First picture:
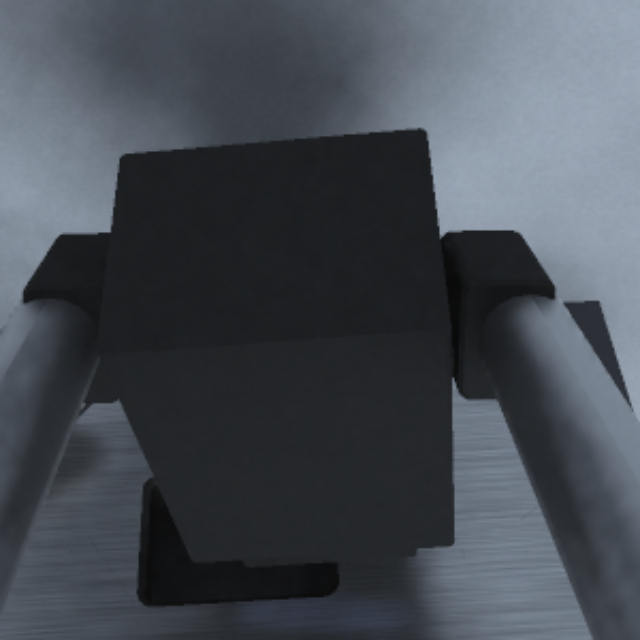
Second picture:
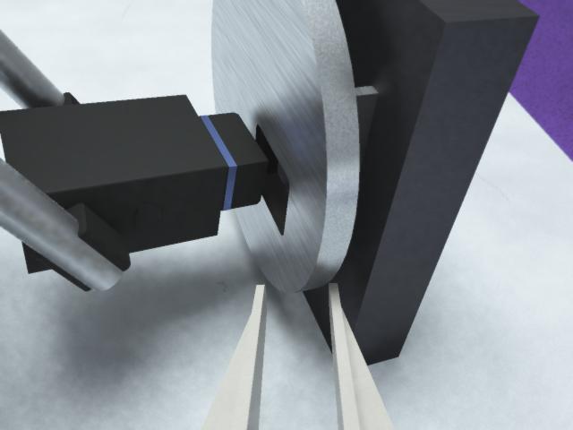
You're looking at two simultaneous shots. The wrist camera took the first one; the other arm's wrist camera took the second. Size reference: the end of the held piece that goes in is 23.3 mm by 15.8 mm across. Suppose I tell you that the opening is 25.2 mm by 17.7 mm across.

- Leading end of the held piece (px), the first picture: [329, 509]
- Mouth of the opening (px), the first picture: [237, 533]
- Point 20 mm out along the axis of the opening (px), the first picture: [229, 455]
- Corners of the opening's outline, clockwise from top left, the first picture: [149, 481], [323, 471], [332, 589], [143, 600]
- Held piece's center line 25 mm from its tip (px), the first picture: [311, 421]
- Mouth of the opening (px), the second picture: [269, 179]
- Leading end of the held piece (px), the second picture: [249, 157]
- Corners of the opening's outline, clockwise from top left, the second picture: [257, 126], [288, 183], [282, 234], [254, 175]
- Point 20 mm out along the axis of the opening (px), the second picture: [197, 190]
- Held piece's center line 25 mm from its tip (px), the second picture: [164, 169]
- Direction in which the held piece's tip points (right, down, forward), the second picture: [0.89, -0.18, 0.42]
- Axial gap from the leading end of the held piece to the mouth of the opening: 1.8 mm
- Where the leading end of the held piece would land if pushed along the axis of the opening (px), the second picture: [254, 156]
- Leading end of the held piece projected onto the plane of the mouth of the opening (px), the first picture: [329, 515]
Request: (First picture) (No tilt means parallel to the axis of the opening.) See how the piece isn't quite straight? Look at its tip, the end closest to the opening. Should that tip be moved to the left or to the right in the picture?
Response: Left
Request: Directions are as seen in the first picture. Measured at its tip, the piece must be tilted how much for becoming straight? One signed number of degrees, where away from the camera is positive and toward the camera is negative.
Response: -4°
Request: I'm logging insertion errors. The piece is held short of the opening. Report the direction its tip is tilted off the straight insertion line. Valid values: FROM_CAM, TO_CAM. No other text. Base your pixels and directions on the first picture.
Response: FROM_CAM
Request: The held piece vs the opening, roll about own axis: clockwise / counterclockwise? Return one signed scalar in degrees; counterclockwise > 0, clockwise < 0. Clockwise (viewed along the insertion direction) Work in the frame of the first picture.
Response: -2
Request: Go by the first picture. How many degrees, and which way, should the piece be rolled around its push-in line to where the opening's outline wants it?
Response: 2° counterclockwise.
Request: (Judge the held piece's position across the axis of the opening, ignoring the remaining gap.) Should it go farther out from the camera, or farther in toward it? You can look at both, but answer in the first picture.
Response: Farther in toward the camera, 1.8 mm.
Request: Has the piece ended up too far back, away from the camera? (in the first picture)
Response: Yes
